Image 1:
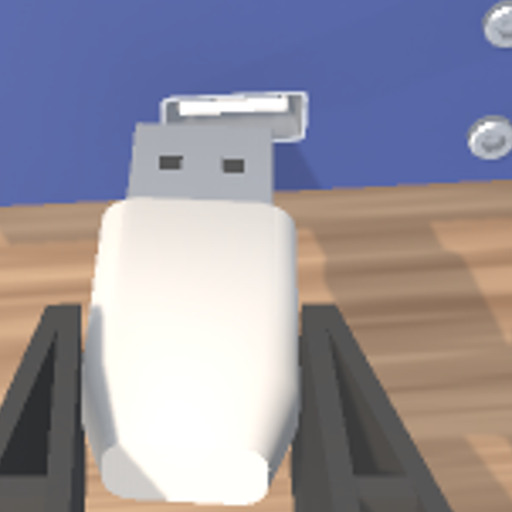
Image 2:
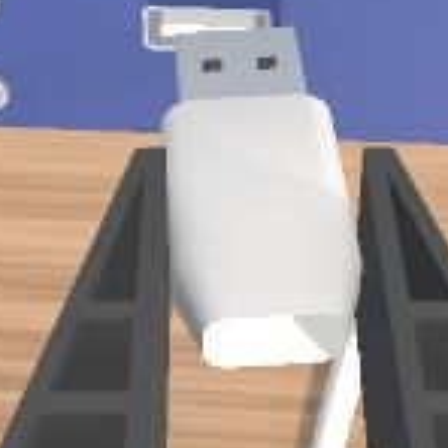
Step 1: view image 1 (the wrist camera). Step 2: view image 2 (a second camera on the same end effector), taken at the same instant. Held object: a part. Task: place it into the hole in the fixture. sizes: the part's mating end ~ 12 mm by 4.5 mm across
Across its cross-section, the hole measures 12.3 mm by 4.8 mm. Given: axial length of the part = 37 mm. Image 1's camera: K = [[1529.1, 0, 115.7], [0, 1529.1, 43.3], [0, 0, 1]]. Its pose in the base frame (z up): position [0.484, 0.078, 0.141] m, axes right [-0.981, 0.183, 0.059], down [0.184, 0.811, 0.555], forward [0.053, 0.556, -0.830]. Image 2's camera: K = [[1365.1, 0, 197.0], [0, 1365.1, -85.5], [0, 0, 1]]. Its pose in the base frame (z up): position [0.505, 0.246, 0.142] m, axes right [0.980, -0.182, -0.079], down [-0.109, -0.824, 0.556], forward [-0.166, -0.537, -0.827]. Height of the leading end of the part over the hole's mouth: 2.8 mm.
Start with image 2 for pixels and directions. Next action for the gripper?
Swing the part's back end 8 deg to the left, pivoting on its tip. Move the part 3.0 mm to the left and 0.7 mm away from the viewer. Then slide it straight in.
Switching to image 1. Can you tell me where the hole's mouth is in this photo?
(233, 119)
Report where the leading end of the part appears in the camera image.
(203, 144)
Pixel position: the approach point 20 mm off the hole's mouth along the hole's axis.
(265, 270)
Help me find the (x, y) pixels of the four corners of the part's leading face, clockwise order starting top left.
(135, 120), (273, 126), (271, 166), (136, 161)
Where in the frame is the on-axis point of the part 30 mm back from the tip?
(188, 399)
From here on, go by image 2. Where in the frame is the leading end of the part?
(234, 45)
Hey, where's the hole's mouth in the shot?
(206, 29)
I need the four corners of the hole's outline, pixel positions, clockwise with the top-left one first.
(146, 9), (267, 13), (266, 50), (148, 45)
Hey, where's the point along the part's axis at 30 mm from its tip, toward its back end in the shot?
(265, 274)
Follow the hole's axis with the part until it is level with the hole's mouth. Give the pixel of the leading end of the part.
(236, 27)
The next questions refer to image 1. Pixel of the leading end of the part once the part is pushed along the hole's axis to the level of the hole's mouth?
(200, 124)
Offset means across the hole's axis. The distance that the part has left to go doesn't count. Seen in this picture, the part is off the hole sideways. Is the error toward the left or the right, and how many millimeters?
Toward the left, 3.0 mm
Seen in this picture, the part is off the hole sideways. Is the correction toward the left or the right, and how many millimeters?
Toward the right, 3.0 mm
